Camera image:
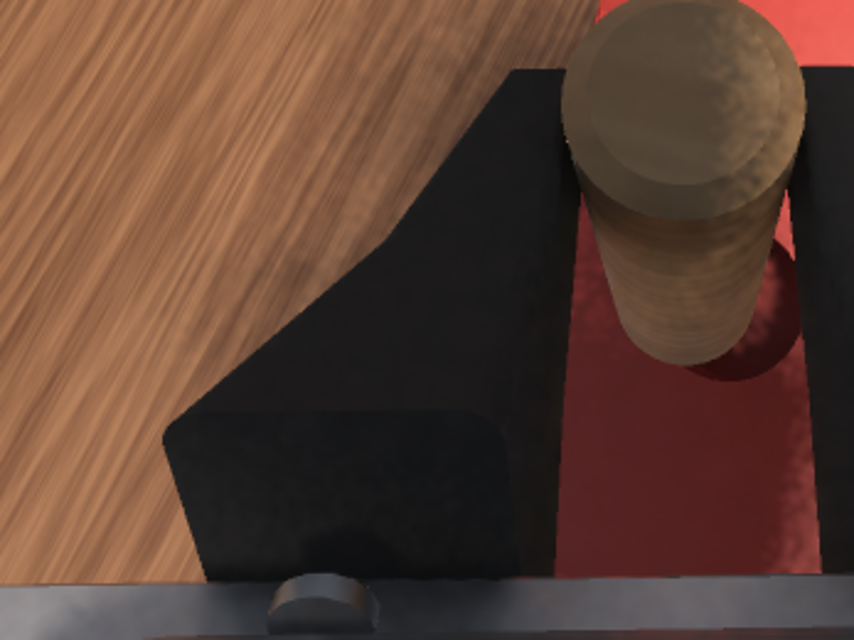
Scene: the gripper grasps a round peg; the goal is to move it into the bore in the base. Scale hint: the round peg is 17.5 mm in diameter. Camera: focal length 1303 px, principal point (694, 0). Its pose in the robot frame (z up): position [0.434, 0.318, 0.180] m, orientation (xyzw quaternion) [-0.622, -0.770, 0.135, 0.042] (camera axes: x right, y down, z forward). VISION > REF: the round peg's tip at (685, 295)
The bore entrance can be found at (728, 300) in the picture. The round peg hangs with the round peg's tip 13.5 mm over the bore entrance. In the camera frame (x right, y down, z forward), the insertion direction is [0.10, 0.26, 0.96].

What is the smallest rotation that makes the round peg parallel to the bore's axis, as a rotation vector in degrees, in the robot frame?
[4, 9, 0]
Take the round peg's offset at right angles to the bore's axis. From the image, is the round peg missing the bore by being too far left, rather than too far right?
Yes
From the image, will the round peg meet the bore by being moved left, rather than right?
No
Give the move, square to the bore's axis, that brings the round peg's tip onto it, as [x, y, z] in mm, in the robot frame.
[-0.8, 4.3, 0.0]
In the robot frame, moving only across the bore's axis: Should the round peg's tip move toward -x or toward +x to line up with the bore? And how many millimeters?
-x, 0.8 mm
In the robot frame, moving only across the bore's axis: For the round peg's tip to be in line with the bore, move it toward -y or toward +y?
+y
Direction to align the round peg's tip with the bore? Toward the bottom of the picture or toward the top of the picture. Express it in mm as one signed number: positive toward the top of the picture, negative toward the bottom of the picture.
-0.2
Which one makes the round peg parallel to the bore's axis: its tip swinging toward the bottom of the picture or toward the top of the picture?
Up
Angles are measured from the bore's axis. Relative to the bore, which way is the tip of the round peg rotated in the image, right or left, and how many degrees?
Left, 6 degrees
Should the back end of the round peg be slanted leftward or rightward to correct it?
It should be slanted leftward.
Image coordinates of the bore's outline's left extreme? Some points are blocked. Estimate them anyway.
(651, 301)
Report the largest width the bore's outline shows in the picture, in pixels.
159 px
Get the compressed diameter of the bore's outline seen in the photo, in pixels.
154 px
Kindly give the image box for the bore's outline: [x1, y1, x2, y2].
[651, 222, 805, 381]
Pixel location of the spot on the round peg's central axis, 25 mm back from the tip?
(685, 253)
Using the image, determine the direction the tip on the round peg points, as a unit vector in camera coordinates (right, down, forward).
[0.00, 0.39, 0.92]
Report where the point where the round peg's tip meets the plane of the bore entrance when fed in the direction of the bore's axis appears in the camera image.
(696, 299)
